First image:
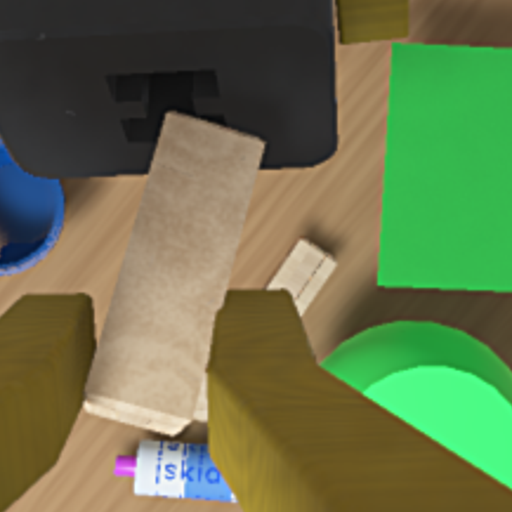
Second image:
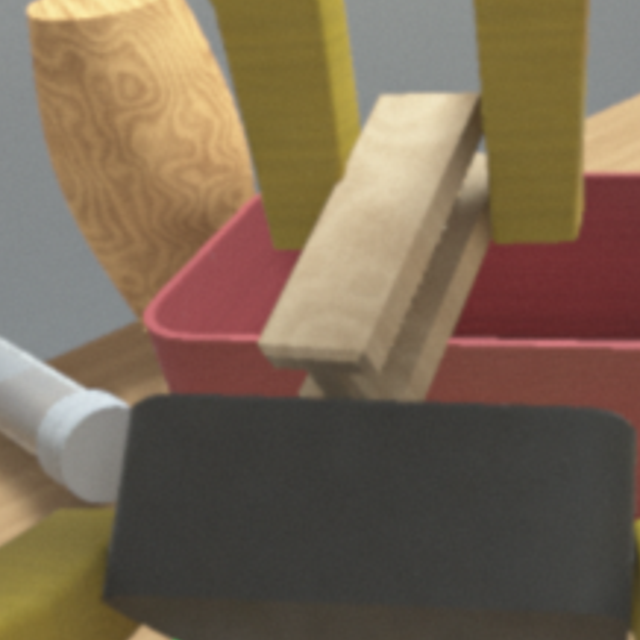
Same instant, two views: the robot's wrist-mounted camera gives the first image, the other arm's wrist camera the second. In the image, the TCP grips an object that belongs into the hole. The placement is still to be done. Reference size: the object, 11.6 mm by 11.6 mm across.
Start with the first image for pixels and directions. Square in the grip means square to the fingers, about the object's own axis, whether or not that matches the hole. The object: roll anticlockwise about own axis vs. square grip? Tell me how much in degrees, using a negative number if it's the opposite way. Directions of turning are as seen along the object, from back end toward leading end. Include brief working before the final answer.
Across its leading end, its midline runs from (170, 129) to (251, 154)
Square in the fingers, that would run from (170, 133) to (252, 150)
So it's rolled about 12° clockwise
Final answer: -12
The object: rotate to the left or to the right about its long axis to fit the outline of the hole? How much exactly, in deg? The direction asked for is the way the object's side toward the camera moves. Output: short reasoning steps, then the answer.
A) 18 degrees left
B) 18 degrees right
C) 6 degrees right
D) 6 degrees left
Across its leading end, its midline runs from (170, 129) to (251, 154)
Matched to the hole, that would run from (170, 134) to (251, 148)
So it's rolled about 18° to the right
Final answer: A
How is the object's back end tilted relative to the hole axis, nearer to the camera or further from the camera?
further
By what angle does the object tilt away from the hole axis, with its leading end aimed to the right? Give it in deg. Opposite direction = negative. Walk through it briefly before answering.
Leading end at (211, 141)
30 mm back along its center line: (143, 382)
If it were straight, that would be at (200, 372)
The difference has a component of 56.2 px to the left
At about 9.33 px/mm, that's 56.2 / 9.33 = 6.0 mm
Its back end leans asin(6.0 / 30) = 12° that way, so its leading end points to the right
Final answer: 12
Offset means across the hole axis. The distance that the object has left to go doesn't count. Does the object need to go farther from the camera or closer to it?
Farther from the camera, by 1.3 mm.
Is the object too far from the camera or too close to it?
Too close to the camera, by 1.3 mm.
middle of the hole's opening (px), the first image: (169, 108)
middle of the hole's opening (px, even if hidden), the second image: (386, 450)
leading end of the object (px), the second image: (334, 391)
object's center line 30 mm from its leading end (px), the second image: (439, 160)
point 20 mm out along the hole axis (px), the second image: (404, 258)
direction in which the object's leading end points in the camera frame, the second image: [-0.29, 0.86, -0.43]
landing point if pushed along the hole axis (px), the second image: (328, 447)
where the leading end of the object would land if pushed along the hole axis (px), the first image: (212, 104)
